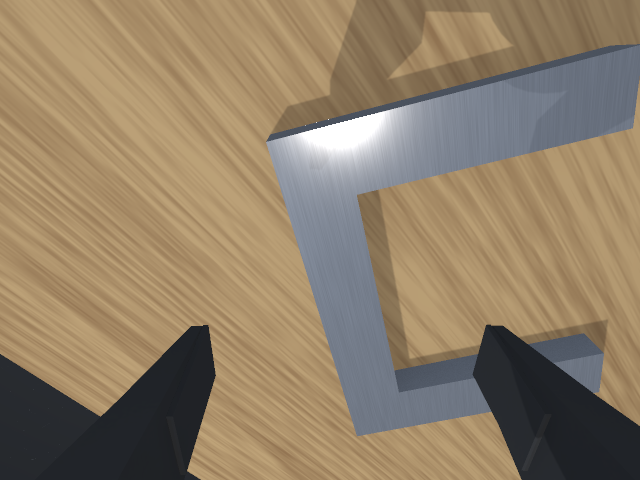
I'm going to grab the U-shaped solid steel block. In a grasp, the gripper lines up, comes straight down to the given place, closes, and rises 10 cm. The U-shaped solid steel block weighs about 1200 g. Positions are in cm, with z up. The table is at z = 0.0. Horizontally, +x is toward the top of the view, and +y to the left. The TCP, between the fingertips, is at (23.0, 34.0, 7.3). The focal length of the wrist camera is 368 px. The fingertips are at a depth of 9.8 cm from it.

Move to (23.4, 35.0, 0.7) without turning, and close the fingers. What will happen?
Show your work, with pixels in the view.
Open fingertips: (225, 232) and (393, 233)
Their height above the table: 0.7 cm
Way in: clear.
The fingers overlap it by 0.8 cm from their tips.
Width at the pads: 3.3 cm
Once gripped, the pads press on it about 15° from head-on.
Weight: about 1200 g
Center of mass: (424, 288), 5.2 cm horizontally from the middle of where it's gripped
That's more twist than the pads can resist.
Answer: It swings in the fingers, since they grip too far from its center of mass.
